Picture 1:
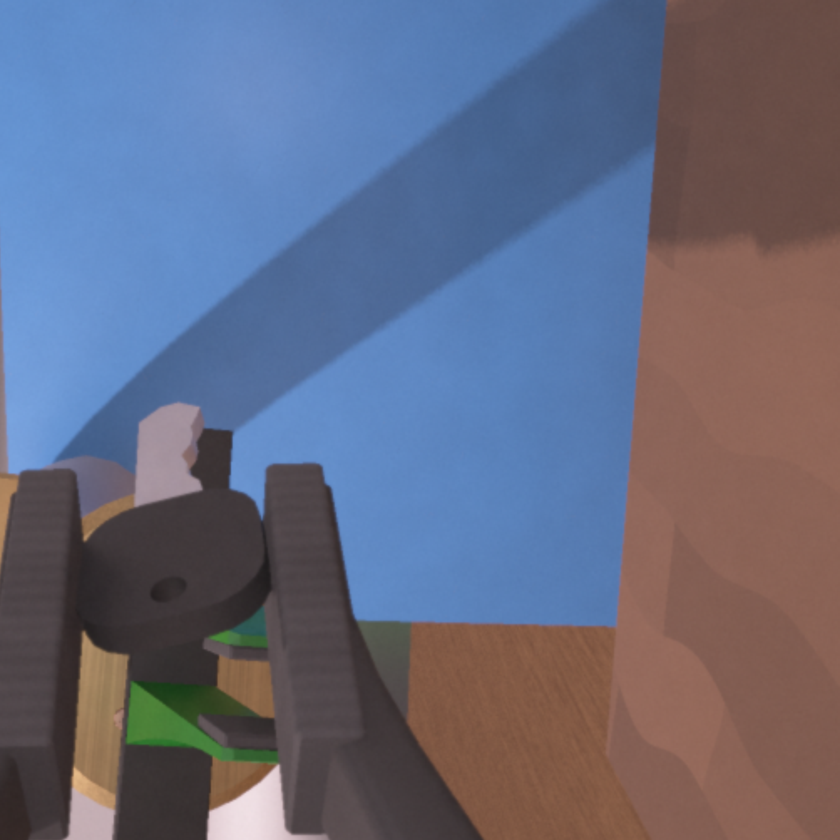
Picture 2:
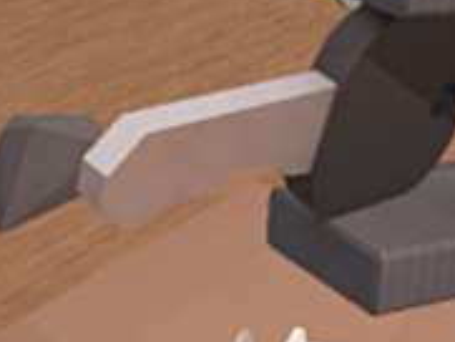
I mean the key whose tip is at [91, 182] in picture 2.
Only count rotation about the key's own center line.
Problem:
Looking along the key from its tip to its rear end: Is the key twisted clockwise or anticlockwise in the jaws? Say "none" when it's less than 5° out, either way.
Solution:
clockwise
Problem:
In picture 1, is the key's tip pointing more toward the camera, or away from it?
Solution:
away
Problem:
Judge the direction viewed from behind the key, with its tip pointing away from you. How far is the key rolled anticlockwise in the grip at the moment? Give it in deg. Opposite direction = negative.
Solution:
+14.9
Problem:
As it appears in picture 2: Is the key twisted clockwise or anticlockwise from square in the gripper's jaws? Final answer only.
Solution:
clockwise
